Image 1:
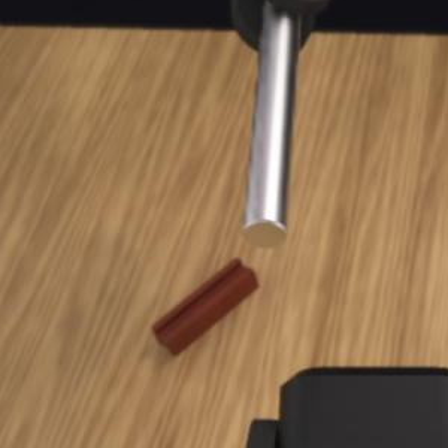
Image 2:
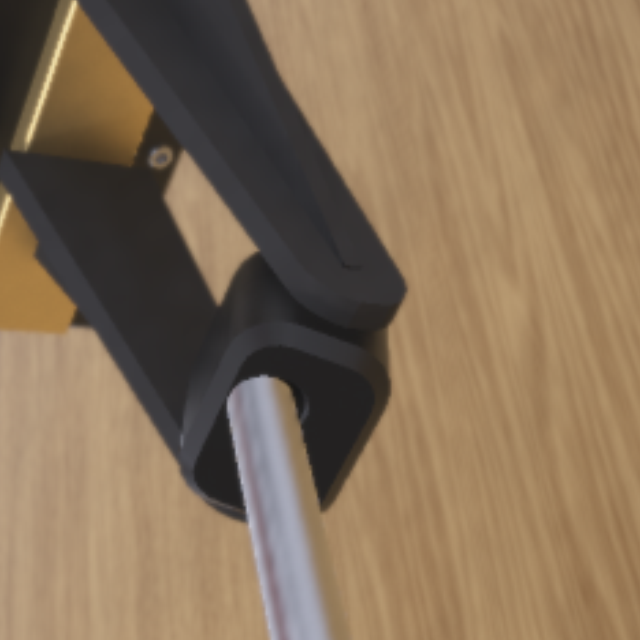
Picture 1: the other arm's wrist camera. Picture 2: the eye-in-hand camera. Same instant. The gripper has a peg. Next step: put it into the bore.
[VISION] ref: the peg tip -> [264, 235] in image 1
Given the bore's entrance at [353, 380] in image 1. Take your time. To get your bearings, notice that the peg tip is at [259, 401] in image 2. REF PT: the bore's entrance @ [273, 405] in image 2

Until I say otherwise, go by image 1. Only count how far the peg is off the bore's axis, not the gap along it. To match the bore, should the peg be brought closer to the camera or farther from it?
Farther
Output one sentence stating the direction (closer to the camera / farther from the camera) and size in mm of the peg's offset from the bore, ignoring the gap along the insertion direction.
The peg is 5.9 mm closer to the camera.
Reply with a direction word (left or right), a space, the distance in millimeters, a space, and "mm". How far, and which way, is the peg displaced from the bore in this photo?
left 16.2 mm
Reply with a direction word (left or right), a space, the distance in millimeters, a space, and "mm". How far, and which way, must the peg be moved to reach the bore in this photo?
right 16.2 mm
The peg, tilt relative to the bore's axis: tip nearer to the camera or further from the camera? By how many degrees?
10 deg nearer
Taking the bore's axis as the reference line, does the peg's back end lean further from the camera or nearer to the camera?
Further
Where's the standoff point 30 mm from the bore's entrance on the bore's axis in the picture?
[355, 226]
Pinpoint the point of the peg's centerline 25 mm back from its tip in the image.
[272, 133]
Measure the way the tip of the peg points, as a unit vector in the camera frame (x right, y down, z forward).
[0.00, 0.82, -0.57]
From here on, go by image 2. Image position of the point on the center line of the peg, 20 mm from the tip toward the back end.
[282, 508]
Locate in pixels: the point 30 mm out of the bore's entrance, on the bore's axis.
[266, 540]
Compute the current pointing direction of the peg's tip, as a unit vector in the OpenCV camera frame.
[-0.15, -0.66, 0.74]
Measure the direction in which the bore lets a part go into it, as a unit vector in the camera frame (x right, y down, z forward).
[0.02, -0.62, 0.78]
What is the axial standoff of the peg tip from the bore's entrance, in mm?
24.1
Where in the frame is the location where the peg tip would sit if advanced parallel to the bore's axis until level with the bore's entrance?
[266, 300]
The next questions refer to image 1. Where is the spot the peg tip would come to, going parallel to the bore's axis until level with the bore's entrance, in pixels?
[256, 365]
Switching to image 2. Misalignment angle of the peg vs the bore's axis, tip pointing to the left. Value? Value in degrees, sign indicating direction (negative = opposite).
10
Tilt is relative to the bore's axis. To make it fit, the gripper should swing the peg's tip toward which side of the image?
Right
